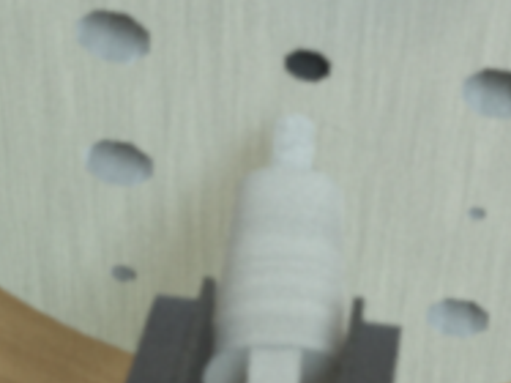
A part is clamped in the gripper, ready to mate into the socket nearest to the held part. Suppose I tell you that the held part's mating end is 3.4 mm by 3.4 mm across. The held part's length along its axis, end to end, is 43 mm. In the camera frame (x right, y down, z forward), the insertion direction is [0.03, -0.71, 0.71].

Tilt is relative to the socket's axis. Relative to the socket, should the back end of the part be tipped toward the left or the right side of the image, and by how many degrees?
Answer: Toward the left side, 7 degrees
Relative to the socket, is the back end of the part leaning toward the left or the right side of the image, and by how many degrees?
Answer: Toward the right side, 7 degrees
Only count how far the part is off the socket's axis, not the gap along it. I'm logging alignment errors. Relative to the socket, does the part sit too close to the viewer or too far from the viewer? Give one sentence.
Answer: It sits too far from the viewer.
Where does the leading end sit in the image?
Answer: [294, 126]
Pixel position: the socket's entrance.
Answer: [307, 65]
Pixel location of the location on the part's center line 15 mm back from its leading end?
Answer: [285, 257]
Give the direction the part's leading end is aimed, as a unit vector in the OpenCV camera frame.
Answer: [-0.09, -0.72, 0.69]
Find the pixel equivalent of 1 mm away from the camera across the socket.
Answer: 7.4
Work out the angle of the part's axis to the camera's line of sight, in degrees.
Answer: 48
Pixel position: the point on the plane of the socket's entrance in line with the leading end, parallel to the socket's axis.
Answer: [306, 75]
